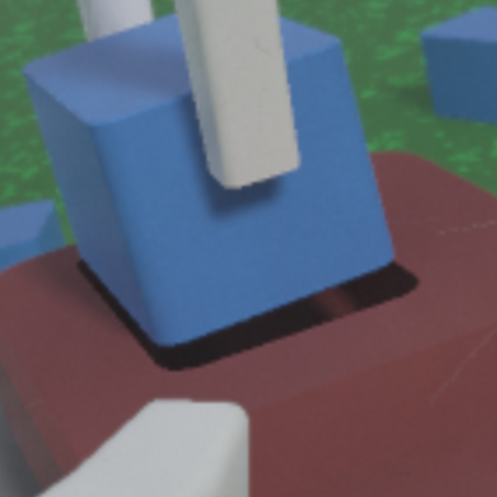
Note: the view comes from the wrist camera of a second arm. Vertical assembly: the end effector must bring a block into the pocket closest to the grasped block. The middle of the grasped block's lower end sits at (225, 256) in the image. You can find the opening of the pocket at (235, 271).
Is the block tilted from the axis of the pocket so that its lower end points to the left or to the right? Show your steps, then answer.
Lower end at (225, 256)
20 mm back along its center line: (185, 116)
If it were straight, that would be at (192, 115)
The difference has a component of 6.8 px to the left
At about 7.67 px/mm, that's 6.8 / 7.67 = 0.9 mm
Its upper end leans asin(0.9 / 20) = 3° that way, so its lower end points to the right
So: Right

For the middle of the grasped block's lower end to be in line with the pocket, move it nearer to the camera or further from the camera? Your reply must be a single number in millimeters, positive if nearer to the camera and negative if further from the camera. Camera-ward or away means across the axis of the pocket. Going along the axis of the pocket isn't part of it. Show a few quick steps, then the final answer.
Lower end at (225, 256), pocket at (235, 271)
Gap along the axis ≈ 1.3 mm
Pushed straight in, it lands at (228, 265)
Its miss has a component of 8.0 px further from the camera
Scale that way ≈ 2.61 px/mm
Offset = 8.0 / 2.61 = 3.1 mm
So: 3.1

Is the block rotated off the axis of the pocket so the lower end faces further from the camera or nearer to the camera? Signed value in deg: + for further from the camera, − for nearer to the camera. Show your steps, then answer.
If it were straight, the block would be seen about 70° from end-on
It's seen about 71° from end-on
Its upper end leans 71 - 70 = 1° further from the camera, so its lower end points nearer to the camera
So: -1
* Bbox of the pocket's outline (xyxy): [70, 188, 431, 378]
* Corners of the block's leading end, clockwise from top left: (76, 251), (276, 179), (403, 261), (162, 353)
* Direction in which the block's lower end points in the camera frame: [0.23, 0.92, 0.33]
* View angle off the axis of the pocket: 70°
